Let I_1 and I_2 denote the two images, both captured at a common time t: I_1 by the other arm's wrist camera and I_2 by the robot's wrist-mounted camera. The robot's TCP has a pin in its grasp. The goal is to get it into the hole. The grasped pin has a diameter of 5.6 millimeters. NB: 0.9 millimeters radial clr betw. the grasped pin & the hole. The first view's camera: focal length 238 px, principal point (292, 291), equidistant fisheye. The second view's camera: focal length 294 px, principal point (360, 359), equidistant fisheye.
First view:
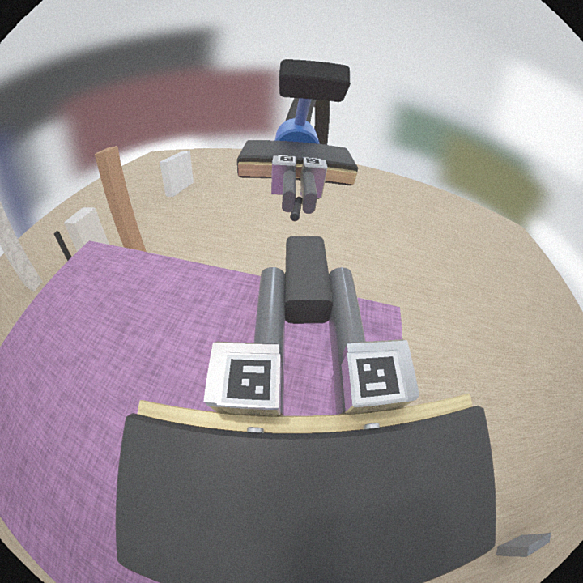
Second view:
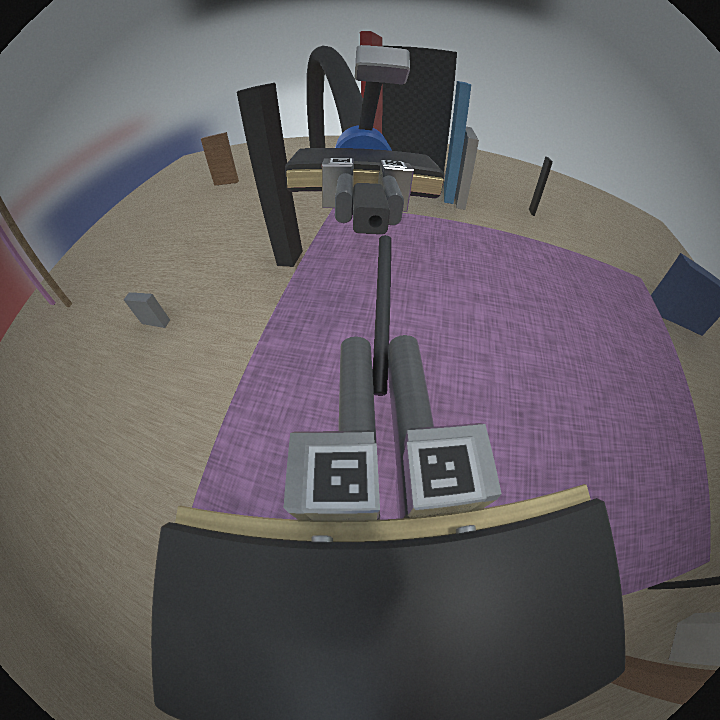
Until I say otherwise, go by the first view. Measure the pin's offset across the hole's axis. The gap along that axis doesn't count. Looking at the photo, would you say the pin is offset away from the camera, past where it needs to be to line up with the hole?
No
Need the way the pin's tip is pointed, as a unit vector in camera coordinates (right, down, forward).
[-0.07, 0.51, -0.86]
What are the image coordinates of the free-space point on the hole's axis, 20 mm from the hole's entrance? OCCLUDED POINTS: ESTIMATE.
(299, 225)
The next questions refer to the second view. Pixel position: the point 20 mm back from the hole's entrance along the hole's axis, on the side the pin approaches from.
(378, 239)
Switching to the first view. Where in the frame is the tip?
(294, 217)
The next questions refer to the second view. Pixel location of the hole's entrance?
(375, 221)
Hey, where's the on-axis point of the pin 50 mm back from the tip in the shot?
(381, 340)
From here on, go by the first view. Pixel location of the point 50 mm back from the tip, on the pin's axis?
(298, 203)
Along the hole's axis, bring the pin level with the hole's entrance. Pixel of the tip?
(295, 243)
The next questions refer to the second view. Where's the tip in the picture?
(385, 238)
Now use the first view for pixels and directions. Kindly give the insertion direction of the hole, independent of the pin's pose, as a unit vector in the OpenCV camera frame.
[0.00, 0.78, -0.63]
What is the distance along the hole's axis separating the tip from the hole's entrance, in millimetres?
25 mm
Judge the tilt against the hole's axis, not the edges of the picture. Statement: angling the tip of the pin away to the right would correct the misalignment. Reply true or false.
true
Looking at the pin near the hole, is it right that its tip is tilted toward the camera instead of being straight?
Yes
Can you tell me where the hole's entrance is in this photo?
(300, 248)
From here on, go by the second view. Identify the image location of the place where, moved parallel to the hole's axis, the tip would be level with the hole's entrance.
(381, 216)
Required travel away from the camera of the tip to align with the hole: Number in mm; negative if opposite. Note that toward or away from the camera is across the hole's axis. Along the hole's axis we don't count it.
+2
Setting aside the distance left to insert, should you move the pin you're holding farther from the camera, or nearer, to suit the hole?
Farther
